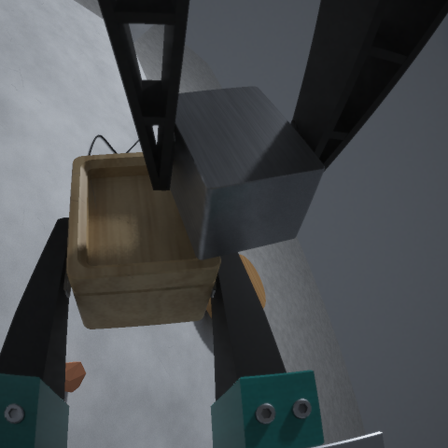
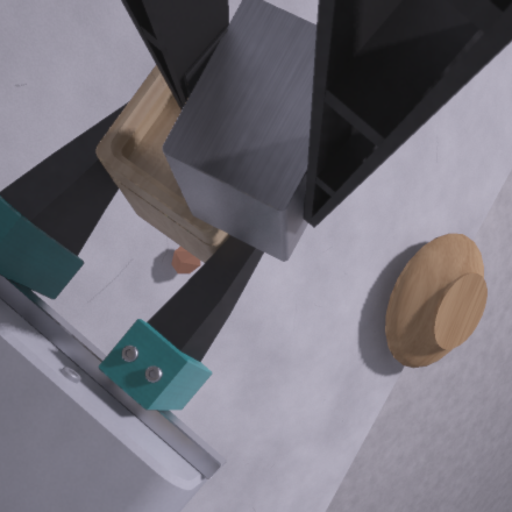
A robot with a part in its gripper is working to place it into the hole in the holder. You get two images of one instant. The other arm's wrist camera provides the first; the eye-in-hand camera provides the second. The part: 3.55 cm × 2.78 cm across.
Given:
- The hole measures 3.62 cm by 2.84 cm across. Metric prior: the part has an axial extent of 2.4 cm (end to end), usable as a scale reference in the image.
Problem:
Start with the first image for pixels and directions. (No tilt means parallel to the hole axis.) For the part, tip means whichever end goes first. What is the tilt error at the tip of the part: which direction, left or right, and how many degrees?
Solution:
Right, 2°
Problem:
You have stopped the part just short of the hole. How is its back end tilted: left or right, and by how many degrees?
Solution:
Left, 2°
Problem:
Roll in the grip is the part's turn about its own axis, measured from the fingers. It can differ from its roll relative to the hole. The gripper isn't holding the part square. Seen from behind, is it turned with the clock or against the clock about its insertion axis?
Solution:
It's turned against the clock.
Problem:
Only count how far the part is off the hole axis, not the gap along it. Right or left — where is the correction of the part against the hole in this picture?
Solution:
Left
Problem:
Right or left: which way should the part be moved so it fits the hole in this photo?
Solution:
left
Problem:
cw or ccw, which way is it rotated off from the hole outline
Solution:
ccw
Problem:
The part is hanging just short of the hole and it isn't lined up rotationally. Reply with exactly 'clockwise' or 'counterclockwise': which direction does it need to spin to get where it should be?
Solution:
clockwise
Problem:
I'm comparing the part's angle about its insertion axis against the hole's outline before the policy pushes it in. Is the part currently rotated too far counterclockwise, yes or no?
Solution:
Yes.
